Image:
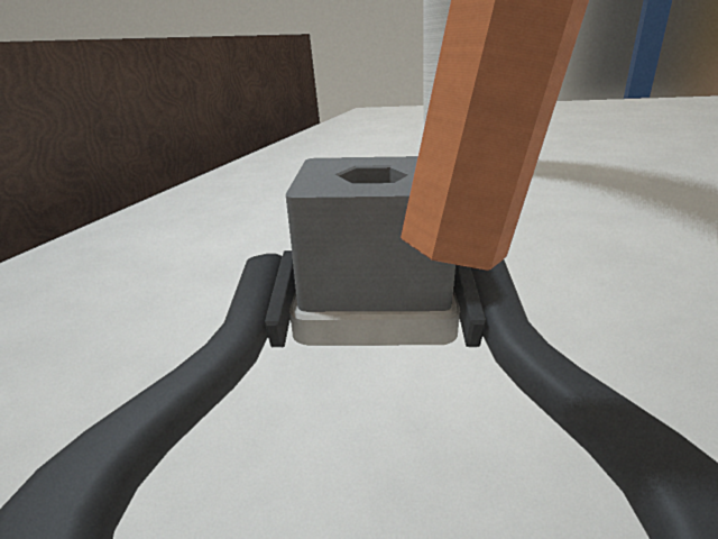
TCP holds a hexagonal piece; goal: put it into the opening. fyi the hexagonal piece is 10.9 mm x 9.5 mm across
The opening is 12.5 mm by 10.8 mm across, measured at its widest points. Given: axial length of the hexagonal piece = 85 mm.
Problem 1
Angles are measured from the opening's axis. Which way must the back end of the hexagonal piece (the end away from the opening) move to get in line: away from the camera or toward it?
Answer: Toward it
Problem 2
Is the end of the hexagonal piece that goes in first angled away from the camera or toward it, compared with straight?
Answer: toward
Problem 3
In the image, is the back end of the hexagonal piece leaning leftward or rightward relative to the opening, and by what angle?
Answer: Rightward, 10°
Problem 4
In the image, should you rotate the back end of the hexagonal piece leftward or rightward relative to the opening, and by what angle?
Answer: Leftward, 10°
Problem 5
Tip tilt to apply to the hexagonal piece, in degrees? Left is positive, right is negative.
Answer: -10°
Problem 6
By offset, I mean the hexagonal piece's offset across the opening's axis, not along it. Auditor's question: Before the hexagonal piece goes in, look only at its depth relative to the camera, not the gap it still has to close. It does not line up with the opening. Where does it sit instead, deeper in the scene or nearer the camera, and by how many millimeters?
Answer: Nearer the camera, 32.2 mm
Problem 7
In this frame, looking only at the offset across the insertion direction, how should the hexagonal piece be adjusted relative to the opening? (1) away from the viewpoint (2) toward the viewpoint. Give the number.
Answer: 1
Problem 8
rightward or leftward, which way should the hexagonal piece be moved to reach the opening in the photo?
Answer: leftward
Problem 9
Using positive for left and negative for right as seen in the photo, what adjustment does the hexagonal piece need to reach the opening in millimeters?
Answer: +10.4 mm
